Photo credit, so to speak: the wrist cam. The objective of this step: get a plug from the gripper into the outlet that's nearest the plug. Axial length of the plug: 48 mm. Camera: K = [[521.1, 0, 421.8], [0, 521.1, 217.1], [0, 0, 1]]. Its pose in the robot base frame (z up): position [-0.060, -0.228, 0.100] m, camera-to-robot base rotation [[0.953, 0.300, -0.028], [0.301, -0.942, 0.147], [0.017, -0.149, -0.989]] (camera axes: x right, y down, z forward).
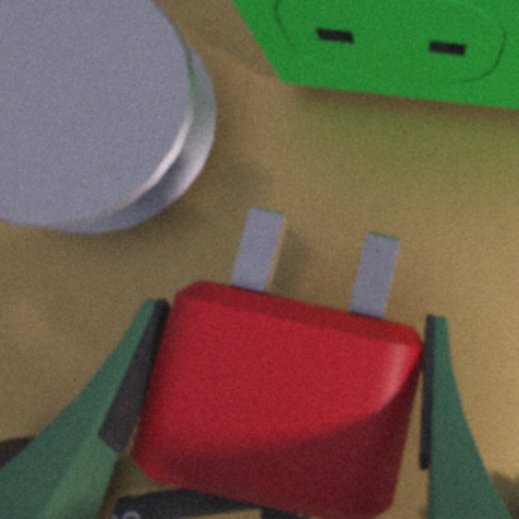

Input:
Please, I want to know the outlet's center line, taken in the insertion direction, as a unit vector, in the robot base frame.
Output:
[-0.19, 0.98, 0.00]

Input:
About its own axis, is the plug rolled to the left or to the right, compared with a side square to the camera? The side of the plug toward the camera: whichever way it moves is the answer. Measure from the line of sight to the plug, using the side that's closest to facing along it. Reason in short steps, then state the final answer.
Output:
Across its leading end, its midline runs from (254, 206) to (400, 238)
Square to the camera, that would run from (251, 204) to (399, 240)
So it's rolled about 11° to the left
So: Left

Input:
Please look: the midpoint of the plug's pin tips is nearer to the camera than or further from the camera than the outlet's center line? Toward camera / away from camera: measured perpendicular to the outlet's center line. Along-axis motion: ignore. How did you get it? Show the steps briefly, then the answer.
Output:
Leading end at (327, 222), outlet at (391, 42)
Gap along the axis ≈ 36.5 mm
Pushed straight in, it lands at (352, 42)
Its miss has a component of 7.3 px further from the camera
Scale that way ≈ 2.36 px/mm
Offset = 7.3 / 2.36 = 3.1 mm
So: Further

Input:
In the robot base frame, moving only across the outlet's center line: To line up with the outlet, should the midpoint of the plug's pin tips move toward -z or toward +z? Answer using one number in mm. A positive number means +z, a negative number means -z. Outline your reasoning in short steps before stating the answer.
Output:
Move to the right ≈ 7.5 mm, along [0.97, 0.19, -0.14]
Move further from the camera ≈ -3.1 mm, along [-0.14, -0.03, -0.99]
z: 7.5 × -0.14 + -3.1 × -0.99 = 2.0 mm
So: 2.0

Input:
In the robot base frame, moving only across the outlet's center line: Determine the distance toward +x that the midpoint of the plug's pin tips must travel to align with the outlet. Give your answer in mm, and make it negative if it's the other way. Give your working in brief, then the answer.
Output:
Move to the right ≈ 7.5 mm, along [0.97, 0.19, -0.14]
Move further from the camera ≈ -3.1 mm, along [-0.14, -0.03, -0.99]
x: 7.5 × 0.97 + -3.1 × -0.14 = 7.7 mm
So: 7.7

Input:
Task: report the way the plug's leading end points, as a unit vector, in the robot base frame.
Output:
[-0.09, 1.00, 0.00]

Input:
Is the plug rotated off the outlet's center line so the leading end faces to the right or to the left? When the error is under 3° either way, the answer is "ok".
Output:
Right

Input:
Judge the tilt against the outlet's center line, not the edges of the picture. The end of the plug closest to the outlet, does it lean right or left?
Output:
It leans right.

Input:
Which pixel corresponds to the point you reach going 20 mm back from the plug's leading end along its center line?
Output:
(301, 328)

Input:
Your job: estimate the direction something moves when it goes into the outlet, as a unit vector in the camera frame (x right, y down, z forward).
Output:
[0.11, -0.98, 0.15]

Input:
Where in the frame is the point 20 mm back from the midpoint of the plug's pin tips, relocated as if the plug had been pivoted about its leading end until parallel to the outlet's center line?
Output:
(312, 330)
